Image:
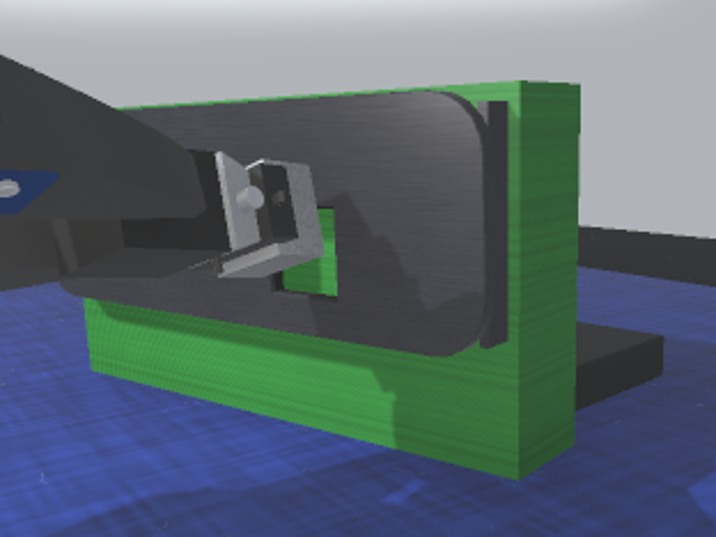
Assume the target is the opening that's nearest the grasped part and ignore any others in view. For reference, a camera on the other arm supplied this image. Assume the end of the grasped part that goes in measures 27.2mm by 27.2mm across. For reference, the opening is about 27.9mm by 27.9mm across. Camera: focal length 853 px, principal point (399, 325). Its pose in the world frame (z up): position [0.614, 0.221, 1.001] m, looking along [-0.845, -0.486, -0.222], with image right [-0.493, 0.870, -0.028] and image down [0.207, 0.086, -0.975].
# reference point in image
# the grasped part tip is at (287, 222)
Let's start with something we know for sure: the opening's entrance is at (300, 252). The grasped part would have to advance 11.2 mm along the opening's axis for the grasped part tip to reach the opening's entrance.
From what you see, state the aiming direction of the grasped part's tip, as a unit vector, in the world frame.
[-0.98, 0.17, -0.14]
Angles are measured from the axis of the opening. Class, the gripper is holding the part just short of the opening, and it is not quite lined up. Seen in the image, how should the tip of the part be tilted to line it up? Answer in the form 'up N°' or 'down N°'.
up 8°
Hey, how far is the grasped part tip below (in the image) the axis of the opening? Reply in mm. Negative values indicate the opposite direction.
-10
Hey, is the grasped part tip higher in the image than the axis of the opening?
Yes
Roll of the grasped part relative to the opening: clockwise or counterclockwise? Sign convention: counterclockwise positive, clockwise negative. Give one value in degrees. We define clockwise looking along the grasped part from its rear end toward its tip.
18
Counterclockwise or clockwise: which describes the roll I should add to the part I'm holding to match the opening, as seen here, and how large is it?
Clockwise, 18°.
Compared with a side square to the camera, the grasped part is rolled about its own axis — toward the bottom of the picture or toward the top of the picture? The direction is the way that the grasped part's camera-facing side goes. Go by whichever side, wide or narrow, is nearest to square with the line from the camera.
Up
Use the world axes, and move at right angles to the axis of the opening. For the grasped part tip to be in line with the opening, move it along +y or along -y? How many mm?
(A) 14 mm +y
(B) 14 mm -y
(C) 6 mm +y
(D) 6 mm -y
D
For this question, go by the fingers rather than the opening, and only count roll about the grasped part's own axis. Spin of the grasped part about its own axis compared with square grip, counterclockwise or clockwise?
Clockwise
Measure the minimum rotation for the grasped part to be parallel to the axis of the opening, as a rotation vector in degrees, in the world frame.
[1, 8, 1]
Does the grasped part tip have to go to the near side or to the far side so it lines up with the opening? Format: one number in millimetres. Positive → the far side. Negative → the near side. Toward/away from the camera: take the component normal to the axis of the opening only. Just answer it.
8
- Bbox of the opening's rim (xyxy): [267, 206, 335, 299]
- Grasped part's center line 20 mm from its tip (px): (235, 219)
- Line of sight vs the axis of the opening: 45°
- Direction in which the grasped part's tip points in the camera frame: [0.63, -0.05, 0.78]
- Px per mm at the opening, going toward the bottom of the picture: 3.2
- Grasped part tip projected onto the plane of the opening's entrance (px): (313, 219)
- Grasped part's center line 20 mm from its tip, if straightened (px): (236, 229)
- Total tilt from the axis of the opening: 8°
